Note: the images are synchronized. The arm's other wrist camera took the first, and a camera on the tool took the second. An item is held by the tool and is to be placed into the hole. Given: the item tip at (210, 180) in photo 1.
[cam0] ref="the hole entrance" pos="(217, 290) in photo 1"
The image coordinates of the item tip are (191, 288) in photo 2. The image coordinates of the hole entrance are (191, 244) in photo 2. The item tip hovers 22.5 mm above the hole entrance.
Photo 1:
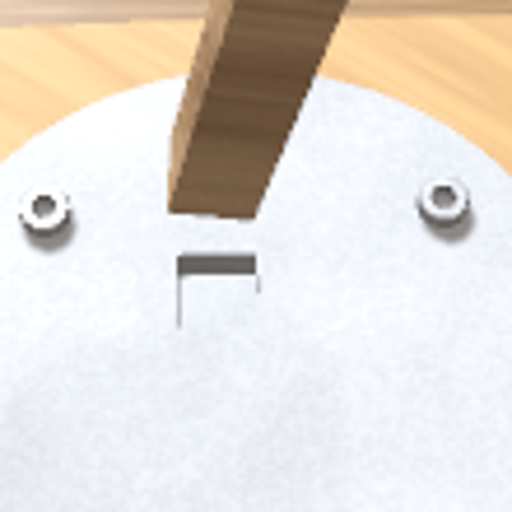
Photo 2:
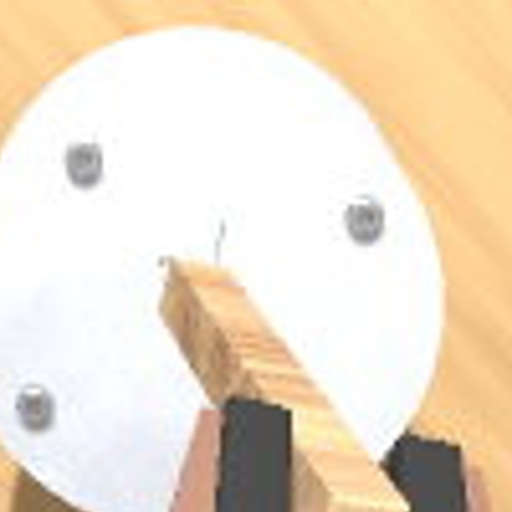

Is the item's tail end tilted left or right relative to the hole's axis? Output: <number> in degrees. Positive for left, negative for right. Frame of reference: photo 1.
-11
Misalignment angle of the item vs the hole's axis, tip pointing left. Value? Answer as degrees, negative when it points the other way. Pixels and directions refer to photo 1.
11
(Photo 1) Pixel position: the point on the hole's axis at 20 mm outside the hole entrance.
(211, 194)
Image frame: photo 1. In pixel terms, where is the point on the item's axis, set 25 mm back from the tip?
(269, 17)
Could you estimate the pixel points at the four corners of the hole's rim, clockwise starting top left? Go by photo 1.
(176, 254), (256, 252), (258, 326), (176, 328)
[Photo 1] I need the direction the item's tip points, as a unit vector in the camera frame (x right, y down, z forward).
[-0.19, 0.30, 0.94]
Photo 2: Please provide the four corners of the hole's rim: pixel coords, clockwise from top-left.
(169, 212), (225, 223), (213, 277), (157, 266)
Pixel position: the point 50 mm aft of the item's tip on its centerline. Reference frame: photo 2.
(289, 434)
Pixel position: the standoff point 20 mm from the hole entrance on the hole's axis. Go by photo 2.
(191, 283)
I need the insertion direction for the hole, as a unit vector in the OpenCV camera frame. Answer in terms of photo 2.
[-0.08, -0.11, 0.99]
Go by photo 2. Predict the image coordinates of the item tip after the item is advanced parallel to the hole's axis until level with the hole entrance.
(191, 244)
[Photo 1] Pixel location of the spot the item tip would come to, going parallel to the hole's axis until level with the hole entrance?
(217, 290)
